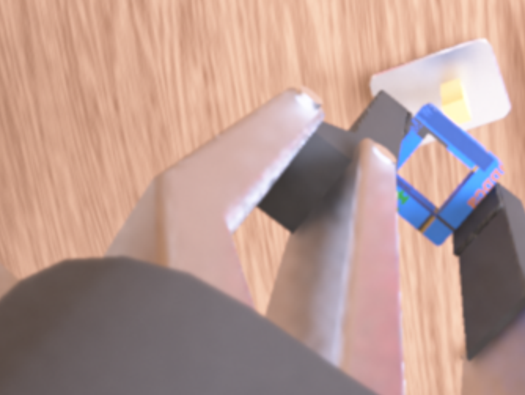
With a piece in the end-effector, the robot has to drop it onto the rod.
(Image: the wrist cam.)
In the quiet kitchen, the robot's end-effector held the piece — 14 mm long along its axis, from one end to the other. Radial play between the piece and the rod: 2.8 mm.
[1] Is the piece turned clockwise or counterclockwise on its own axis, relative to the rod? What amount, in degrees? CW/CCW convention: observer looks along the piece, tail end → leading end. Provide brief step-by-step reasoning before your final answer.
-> Across its leading end, its midline runs from [398, 138] to [472, 200]
Matched to the rod, that would run from [419, 123] to [450, 214]
So it's rolled about 31° counterclockwise
Answer: Counterclockwise, 31 degrees
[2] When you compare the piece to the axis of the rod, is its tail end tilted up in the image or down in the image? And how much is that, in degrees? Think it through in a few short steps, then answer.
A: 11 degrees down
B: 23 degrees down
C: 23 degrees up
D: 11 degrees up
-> Leading end at [435, 169]
10 mm back along its center line: [433, 174]
If it were straight, that would be at [435, 182]
The difference has a component of 7.5 px up in the image
At about 3.99 px/mm, that's 7.5 / 3.99 = 1.9 mm
Its tail end leans asin(1.9 / 10) = 11° that way, so its leading end points down in the image
Answer: D
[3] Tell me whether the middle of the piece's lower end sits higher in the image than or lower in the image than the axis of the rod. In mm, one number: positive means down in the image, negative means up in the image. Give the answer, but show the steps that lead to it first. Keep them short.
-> Leading end at [435, 169], rod at [456, 113]
Gap along the axis ≈ 76.0 mm
Pushed straight on, it lands at [435, 104]
Its miss has a component of 9.3 px up in the image
Scale that way ≈ 2.74 px/mm
Offset = 9.3 / 2.74 = 3.4 mm
Answer: -3.4
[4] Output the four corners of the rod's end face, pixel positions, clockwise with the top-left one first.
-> [441, 106], [464, 98], [471, 120], [449, 128]
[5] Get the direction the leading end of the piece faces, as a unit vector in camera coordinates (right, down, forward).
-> [0.05, -0.10, 0.99]
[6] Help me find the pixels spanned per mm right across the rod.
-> 2.8
